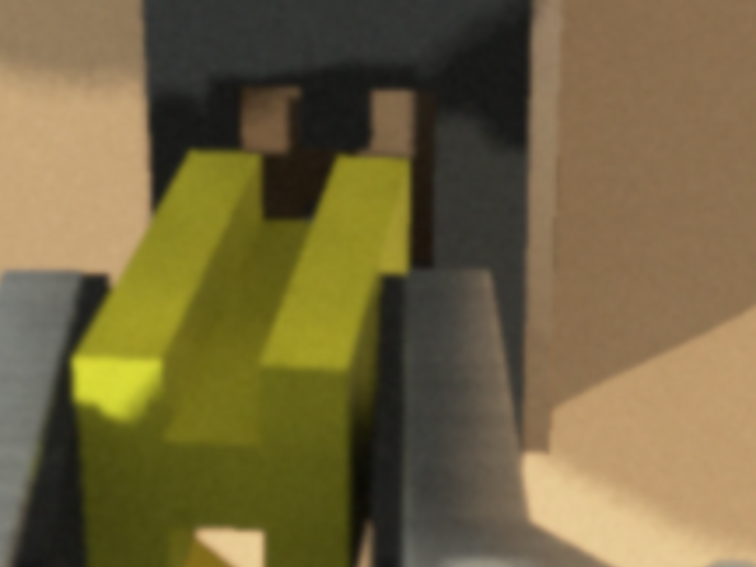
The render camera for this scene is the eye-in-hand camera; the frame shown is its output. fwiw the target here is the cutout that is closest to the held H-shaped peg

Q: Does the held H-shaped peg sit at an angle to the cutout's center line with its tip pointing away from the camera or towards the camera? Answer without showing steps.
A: away

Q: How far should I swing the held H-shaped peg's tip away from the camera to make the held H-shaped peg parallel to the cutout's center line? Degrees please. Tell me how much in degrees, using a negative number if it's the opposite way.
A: -2

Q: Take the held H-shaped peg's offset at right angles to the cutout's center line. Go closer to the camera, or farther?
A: Farther.

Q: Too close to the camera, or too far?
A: Too close.

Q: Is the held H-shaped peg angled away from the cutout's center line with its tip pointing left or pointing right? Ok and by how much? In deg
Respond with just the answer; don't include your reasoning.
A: 1° right

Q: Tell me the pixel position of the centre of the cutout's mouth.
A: (335, 183)

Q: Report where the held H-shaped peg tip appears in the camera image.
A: (300, 257)

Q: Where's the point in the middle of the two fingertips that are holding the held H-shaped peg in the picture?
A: (250, 384)

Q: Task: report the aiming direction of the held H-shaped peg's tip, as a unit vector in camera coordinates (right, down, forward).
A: [0.09, -0.36, 0.93]

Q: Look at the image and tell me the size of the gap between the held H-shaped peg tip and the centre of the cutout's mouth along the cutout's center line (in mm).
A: 20

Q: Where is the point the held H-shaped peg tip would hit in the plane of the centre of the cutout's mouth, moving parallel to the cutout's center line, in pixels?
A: (327, 172)
